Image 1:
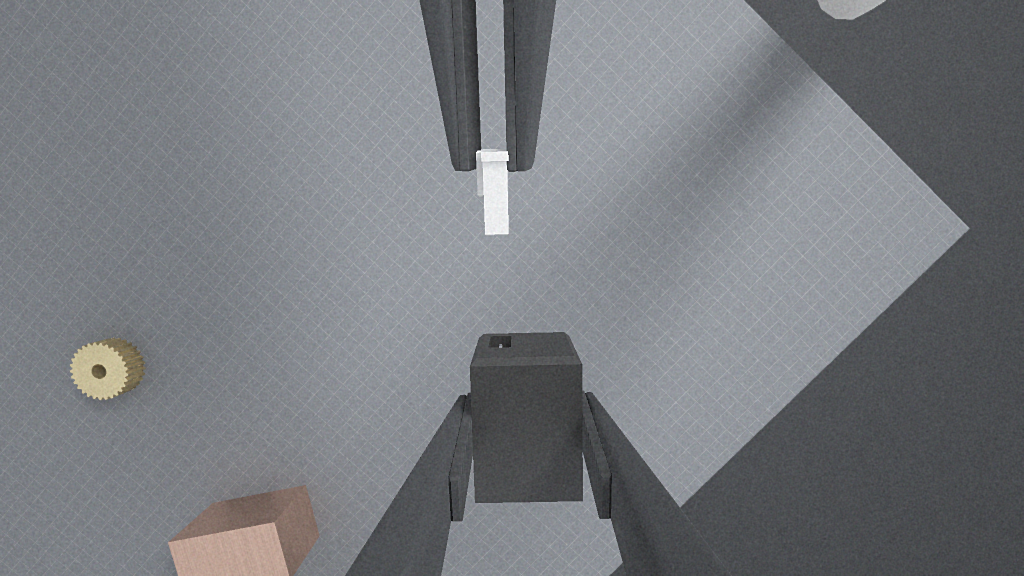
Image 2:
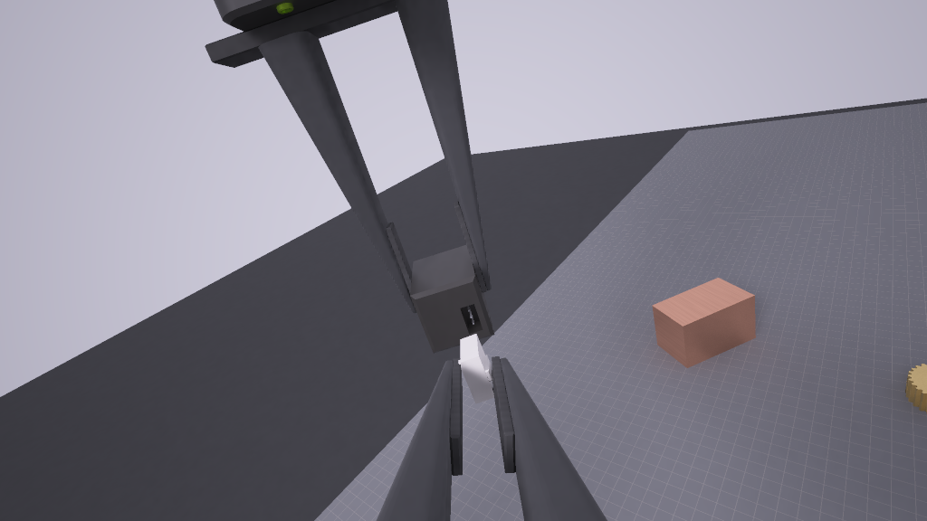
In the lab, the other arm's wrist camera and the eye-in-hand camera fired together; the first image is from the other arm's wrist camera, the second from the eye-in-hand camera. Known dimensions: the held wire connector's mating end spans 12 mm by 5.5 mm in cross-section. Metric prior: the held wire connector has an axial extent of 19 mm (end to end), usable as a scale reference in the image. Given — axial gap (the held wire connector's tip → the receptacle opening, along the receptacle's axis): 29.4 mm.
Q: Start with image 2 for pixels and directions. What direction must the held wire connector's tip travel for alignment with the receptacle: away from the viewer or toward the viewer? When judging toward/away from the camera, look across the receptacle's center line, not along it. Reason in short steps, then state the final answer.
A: Image 2: tip at (475, 352), receptacle at (471, 319)
Image 1: tip at (496, 230), receptacle at (500, 341)
Let g be the gap along the axis, d the offset away from image 2's camera, and s the offset to the right in image 2
s ≈ -0.7 mm
In image 2 it looks 10.7 mm out along the axis: 0.51 g + 0.86 d = 10.7
In image 1 it looks 27.3 mm out along the axis: 0.97 g + 0.24 d + 0.05 s = 27.3
Solving: g = 29.4 mm, d = -5.0 mm
So: Away

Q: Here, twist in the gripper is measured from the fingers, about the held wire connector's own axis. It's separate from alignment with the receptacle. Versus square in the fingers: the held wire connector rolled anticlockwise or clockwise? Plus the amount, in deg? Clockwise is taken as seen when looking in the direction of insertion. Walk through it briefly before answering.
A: Across its tip, its midline runs from (467, 355) to (483, 349)
Square in the fingers, that would run from (466, 352) to (483, 351)
So it's rolled about 18° anticlockwise
So: 18° anticlockwise

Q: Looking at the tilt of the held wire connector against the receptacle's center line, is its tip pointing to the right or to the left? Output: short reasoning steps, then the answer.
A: Tip at (475, 352)
10 mm back along its center line: (476, 366)
If it were straight, that would be at (478, 371)
The difference has a component of 1.1 px to the left
At about 3.31 px/mm, that's 1.1 / 3.31 = 0.3 mm
Its rear end leans asin(0.3 / 10) = 2° that way, so its tip points to the right
So: Right

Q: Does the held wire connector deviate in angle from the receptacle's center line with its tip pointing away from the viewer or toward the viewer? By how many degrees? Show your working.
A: If it were straight, the held wire connector would be seen about 35° from end-on
It's seen about 24° from end-on
Its rear end leans 35 - 24 = 11° toward the viewer, so its tip points away from the viewer
So: 11° away

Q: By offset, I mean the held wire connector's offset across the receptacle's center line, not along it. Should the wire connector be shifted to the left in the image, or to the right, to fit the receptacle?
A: It should be shifted to the right.

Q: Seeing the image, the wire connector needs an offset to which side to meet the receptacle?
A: The right

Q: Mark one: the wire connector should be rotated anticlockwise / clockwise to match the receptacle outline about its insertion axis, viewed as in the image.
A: clockwise

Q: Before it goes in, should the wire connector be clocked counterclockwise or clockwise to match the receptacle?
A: clockwise
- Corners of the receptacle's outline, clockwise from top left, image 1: (490, 336), (511, 335), (510, 347), (488, 347)
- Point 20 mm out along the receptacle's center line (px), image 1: (498, 266)
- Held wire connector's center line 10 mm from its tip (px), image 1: (495, 189)
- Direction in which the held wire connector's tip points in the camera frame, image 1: [0.02, 0.95, 0.32]
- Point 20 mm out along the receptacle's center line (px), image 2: (476, 348)
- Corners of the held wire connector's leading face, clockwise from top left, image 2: (460, 339), (476, 333), (489, 365), (473, 371)
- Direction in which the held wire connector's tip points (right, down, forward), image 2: [-0.01, -0.21, 0.98]
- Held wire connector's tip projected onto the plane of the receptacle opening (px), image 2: (468, 308)
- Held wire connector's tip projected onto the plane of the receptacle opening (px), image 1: (499, 346)

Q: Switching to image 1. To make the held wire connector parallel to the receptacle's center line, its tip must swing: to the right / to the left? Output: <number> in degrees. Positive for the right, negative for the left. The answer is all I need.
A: 0
